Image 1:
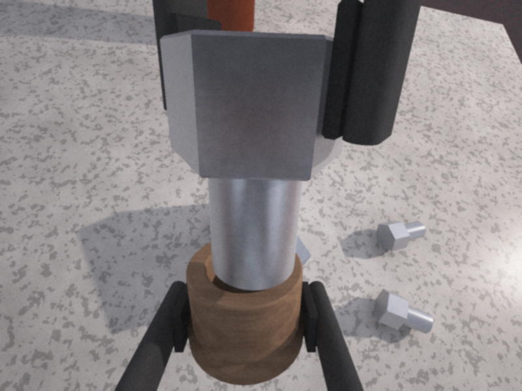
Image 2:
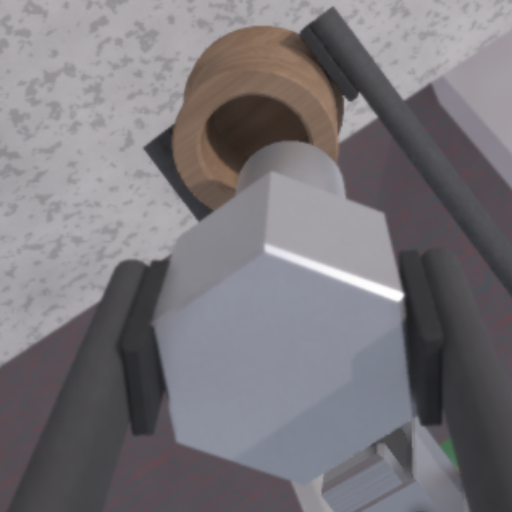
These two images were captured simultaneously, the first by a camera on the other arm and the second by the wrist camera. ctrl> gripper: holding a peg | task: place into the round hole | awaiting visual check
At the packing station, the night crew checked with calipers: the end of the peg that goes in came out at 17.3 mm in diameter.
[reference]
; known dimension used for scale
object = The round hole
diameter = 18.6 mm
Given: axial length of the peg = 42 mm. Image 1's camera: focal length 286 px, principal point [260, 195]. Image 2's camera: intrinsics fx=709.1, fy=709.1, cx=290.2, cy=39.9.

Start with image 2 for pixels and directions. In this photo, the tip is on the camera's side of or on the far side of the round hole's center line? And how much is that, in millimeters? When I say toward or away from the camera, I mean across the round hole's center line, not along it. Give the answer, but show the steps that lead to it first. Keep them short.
Image 2: tip at [290, 188], round hole at [254, 148]
Image 1: tip at [253, 264], round hole at [244, 264]
Let g be the gap along the axis, d the offset away from image 2's camera, and s the offset to the right in image 2
s ≈ 6.8 mm
In image 2 it looks 5.1 mm out along the axis: 0.42 g + 0.9 d - 0.06 s = 5.1
In image 1 it looks -0.1 mm out along the axis: 0.78 g - 0.4 d - 0.47 s = -0.1
Solving: g = 5.7 mm, d = 3.4 mm
=> far side, 3.4 mm
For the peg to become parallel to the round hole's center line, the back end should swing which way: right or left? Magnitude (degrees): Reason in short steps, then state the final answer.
Tip at [290, 188]
30 mm back along its center line: [287, 301]
If it were straight, that would be at [280, 305]
The difference has a component of 6.6 px right
At about 8.21 px/mm, that's 6.6 / 8.21 = 0.8 mm
Its back end leans asin(0.8 / 30) = 2° that way, so its tip points left
=> left, 2°
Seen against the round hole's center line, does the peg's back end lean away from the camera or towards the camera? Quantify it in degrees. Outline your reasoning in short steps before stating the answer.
Tip at [290, 188]
30 mm back along its center line: [287, 301]
If it were straight, that would be at [280, 305]
The difference has a component of 4.6 px towards the camera
At about 7.06 px/mm, that's 4.6 / 7.06 = 0.7 mm
Its back end leans asin(0.7 / 30) = 1° that way, so its tip points away from the camera
=> towards, 1°
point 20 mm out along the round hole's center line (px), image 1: [242, 189]
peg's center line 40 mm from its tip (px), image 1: [259, 57]
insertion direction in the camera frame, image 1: [0.00, 0.91, 0.42]
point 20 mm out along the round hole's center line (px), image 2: [242, 207]
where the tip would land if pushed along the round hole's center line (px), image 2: [291, 172]
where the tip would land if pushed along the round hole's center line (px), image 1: [253, 284]
